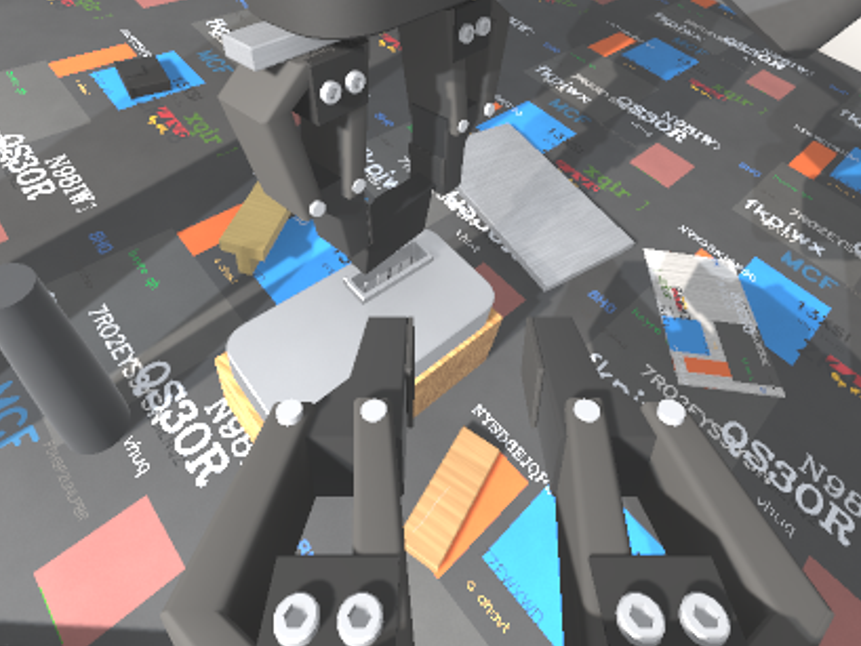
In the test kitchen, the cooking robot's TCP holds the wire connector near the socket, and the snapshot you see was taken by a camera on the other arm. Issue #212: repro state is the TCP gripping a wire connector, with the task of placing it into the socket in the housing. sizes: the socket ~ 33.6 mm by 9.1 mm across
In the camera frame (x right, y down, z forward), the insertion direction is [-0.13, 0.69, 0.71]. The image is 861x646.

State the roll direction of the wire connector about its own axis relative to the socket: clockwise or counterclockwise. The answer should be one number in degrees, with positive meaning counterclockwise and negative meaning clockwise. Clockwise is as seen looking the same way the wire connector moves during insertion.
7
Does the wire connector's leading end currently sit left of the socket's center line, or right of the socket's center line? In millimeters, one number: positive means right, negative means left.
-2
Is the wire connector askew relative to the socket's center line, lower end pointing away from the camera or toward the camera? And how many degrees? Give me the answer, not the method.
Away, 1°
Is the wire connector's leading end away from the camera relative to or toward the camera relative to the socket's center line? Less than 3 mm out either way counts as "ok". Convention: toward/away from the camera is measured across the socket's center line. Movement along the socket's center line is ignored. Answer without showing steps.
ok
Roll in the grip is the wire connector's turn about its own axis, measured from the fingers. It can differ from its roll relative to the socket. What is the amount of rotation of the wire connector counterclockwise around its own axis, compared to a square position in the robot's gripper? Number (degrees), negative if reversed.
2
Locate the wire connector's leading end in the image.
(388,245)
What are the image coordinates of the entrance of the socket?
(390,266)
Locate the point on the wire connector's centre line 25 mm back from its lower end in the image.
(395,201)
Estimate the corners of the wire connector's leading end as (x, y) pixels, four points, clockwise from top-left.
(349,261), (409,218), (424,230), (365,275)
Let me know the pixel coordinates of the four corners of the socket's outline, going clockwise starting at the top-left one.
(349,278), (414,241), (428,254), (363,294)
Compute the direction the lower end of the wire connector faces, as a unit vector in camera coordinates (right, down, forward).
[-0.15, 0.67, 0.73]
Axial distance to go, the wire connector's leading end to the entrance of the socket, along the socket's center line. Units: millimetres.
15 mm
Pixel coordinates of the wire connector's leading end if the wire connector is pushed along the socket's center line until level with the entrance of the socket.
(385,268)
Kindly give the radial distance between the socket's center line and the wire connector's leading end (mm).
2 mm
